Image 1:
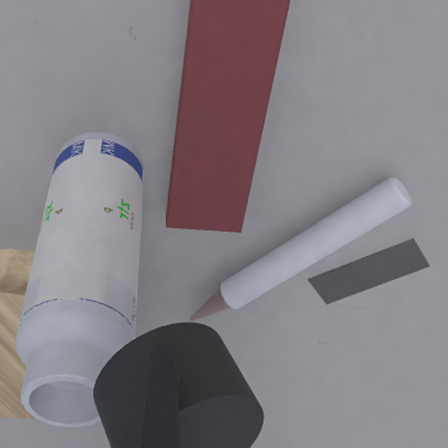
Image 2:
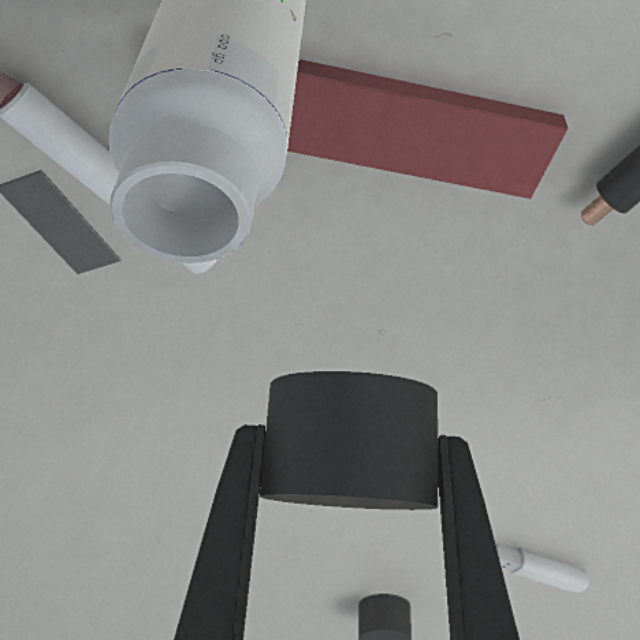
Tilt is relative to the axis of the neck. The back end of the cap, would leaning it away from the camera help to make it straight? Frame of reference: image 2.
No
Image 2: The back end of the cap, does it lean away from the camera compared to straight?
Yes
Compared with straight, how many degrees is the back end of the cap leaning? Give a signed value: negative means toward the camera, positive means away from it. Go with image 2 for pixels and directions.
+23.2°
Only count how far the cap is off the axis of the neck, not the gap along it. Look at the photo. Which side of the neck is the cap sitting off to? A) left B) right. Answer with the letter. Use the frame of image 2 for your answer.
B
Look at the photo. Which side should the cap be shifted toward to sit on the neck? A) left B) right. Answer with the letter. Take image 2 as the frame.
A
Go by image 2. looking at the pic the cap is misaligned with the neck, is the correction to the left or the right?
to the left
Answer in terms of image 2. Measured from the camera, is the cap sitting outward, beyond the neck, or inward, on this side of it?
Outward
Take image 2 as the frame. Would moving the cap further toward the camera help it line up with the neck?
Yes
